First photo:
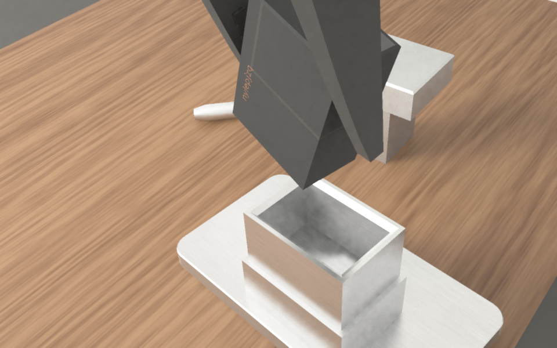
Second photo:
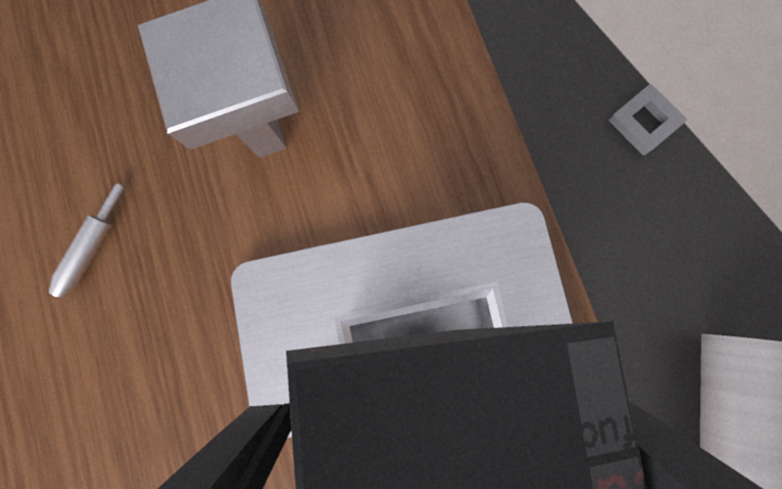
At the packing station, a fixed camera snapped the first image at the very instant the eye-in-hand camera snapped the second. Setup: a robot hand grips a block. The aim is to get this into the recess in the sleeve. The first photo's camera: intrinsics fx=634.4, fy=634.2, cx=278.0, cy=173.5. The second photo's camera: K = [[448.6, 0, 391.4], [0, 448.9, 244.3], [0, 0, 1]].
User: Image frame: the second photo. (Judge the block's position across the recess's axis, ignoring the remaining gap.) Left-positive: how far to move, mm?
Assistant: -10.9 mm
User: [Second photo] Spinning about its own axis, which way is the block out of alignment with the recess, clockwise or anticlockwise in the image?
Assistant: It's out clockwise.
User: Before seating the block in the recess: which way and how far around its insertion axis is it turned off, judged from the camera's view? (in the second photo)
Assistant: clockwise 5°
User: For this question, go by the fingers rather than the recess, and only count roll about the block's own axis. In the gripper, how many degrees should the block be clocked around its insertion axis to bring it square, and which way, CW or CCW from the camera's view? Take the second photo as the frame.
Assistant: 3° CW
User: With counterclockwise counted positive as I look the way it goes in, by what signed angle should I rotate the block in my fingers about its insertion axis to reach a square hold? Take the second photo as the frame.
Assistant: -3°
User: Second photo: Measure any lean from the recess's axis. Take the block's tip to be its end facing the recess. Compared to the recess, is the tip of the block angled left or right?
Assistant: Left.
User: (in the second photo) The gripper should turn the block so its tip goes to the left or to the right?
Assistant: So the tip goes to the right.
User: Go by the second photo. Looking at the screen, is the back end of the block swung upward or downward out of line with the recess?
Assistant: upward
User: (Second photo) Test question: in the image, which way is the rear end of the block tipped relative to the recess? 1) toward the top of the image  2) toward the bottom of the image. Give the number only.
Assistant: 1
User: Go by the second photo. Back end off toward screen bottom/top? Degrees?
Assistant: Toward screen top, 3°
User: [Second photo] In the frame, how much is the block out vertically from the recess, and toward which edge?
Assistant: 4.6 mm, toward the bottom edge
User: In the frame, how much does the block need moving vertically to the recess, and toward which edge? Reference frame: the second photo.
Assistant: 4.6 mm, toward the top edge
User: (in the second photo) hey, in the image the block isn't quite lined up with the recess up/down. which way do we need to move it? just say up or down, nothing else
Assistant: up
